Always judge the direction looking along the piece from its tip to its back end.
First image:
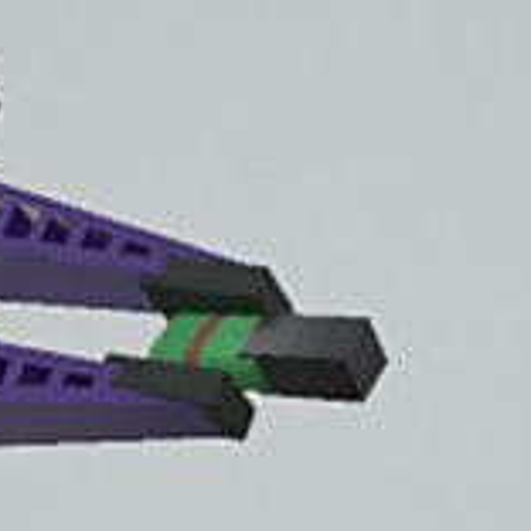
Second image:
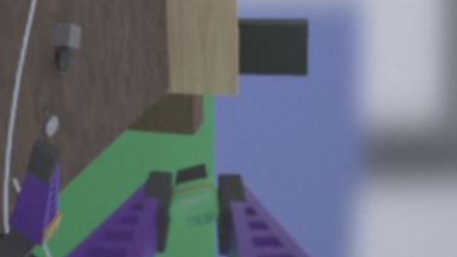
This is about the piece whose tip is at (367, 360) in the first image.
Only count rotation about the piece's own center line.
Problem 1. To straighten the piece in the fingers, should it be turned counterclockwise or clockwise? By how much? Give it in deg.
counterclockwise, 16.4°

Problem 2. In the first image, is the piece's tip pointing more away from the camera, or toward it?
toward

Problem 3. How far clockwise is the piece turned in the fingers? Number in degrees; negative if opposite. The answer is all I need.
16.4
